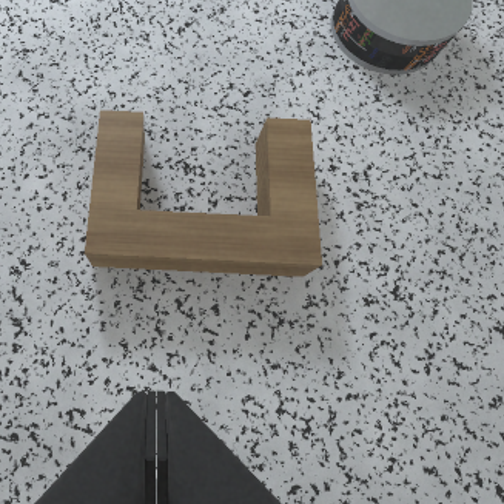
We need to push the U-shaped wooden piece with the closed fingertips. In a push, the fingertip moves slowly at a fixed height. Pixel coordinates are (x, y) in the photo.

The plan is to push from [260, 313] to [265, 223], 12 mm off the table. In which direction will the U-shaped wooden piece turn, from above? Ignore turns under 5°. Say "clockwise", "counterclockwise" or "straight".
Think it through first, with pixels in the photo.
In the photo, it goes mostly up.
The center of mass is at [201, 207].
The push's line passes right of the center of mass.
Pushing up, right of the center of mass, turns it counterclockwise.
Answer: counterclockwise
